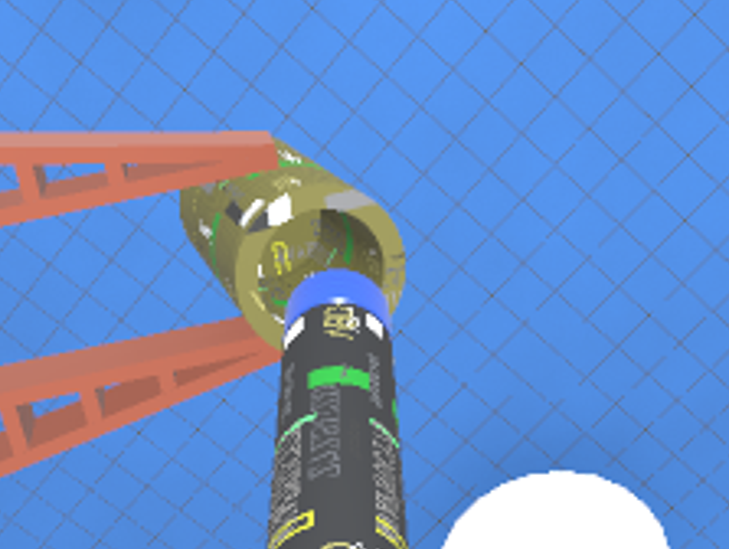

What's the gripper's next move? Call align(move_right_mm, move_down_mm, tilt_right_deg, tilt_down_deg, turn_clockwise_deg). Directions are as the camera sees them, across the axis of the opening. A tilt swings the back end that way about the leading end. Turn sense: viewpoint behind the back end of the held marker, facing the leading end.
align(1.1, -3.1, 15, -10, 0)
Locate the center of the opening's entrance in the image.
(321, 274)
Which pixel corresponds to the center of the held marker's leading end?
(337, 315)
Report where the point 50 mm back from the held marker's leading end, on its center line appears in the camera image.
(337, 490)
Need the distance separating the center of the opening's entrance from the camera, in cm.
21.2 cm
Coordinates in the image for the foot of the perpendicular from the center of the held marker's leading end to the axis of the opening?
(344, 295)
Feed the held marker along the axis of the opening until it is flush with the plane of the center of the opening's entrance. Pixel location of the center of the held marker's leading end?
(315, 293)
